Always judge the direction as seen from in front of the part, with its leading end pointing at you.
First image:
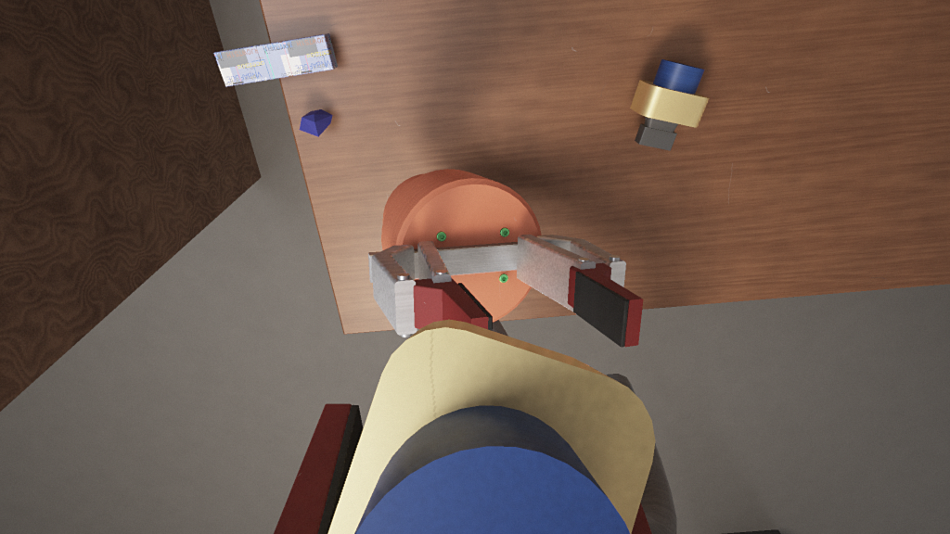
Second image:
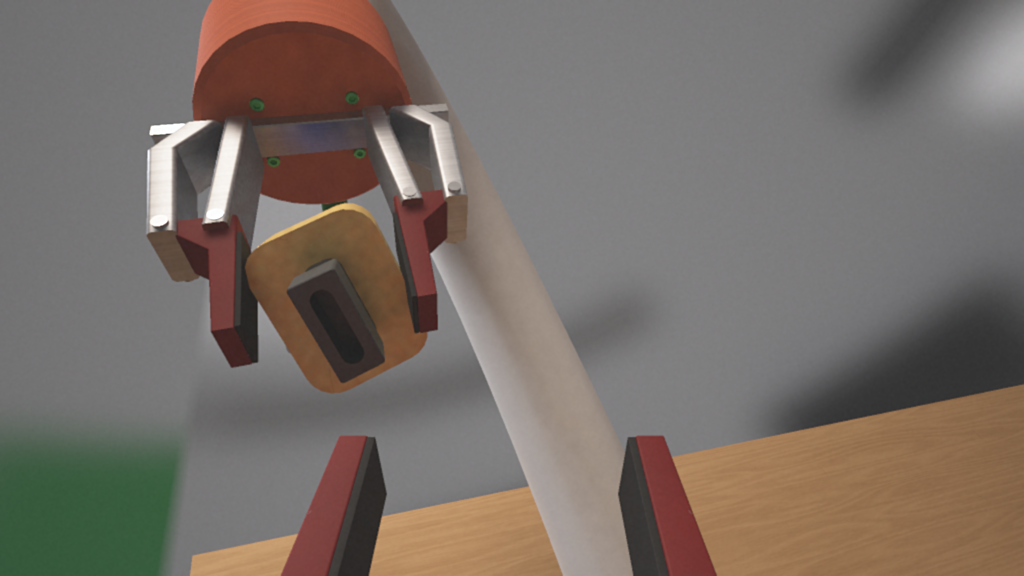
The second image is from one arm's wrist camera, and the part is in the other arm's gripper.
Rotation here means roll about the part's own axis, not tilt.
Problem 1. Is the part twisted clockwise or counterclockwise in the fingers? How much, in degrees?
Counterclockwise, 18°

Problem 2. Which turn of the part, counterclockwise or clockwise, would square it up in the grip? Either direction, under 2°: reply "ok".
Clockwise
